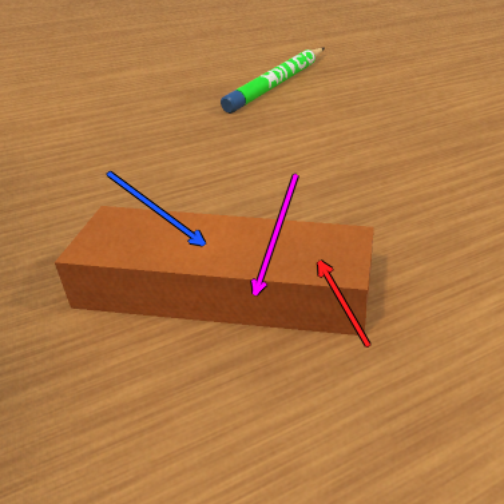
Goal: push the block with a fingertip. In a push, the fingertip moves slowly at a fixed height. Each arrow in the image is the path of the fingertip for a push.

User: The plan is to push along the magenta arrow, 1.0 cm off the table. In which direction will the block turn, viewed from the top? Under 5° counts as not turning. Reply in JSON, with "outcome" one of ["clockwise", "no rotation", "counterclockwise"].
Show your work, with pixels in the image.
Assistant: The push goes from (295, 176) to (255, 292).
In the image, it goes mostly down.
The center of mass is at (224, 266).
The push's line passes right of the center of mass.
Pushing down, right of the center of mass, turns it clockwise.
Answer: {"outcome": "clockwise"}
